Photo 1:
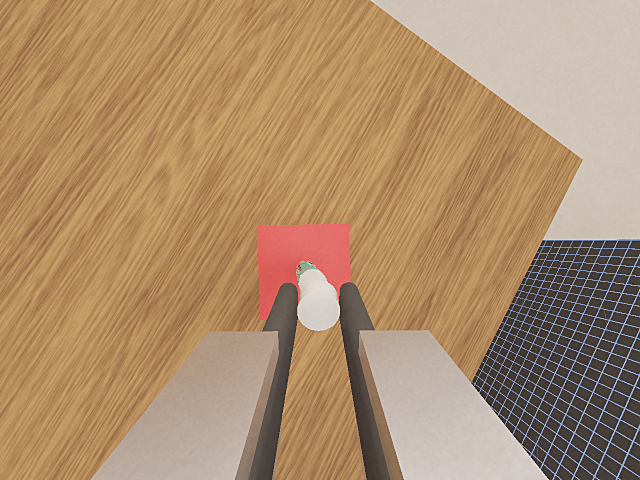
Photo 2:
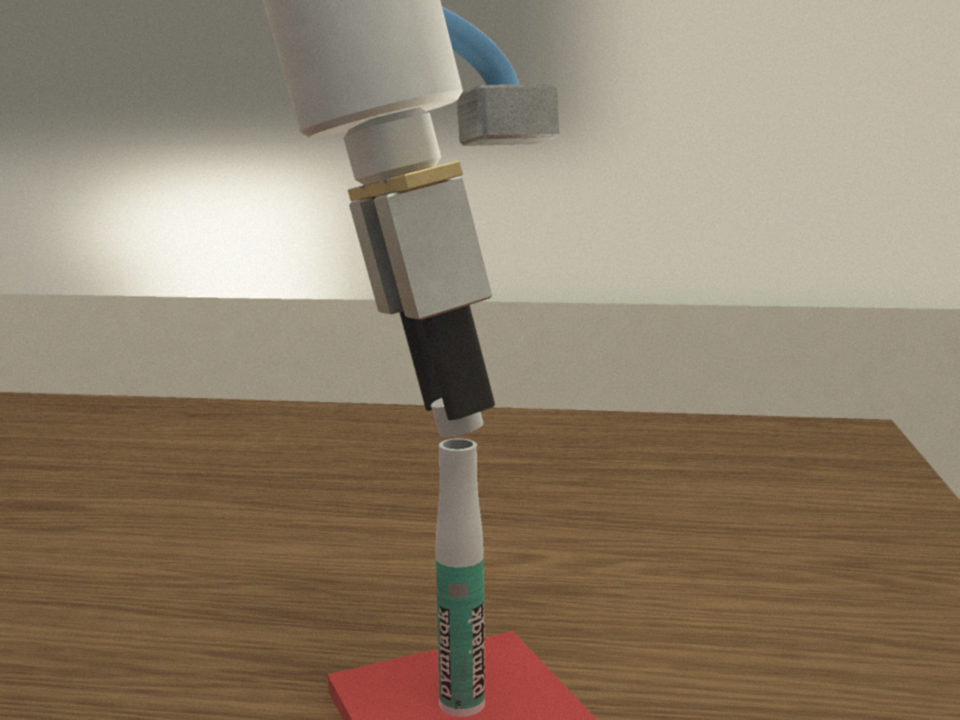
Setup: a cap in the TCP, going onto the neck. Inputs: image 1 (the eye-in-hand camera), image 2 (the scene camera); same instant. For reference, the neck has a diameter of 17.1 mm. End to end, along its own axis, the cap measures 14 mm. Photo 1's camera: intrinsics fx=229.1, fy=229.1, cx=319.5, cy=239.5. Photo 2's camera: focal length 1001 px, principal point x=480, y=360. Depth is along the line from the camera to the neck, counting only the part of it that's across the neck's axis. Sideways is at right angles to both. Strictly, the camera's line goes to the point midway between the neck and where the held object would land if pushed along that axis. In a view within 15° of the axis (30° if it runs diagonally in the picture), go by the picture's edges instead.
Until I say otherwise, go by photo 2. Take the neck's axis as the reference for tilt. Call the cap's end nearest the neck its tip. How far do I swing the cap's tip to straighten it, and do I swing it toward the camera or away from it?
3°, away from the camera

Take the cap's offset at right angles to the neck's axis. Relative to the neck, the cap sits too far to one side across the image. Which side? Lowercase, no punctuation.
right

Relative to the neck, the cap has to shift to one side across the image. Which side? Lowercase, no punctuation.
left

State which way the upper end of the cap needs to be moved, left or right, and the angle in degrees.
Right, 13 degrees

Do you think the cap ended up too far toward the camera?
No
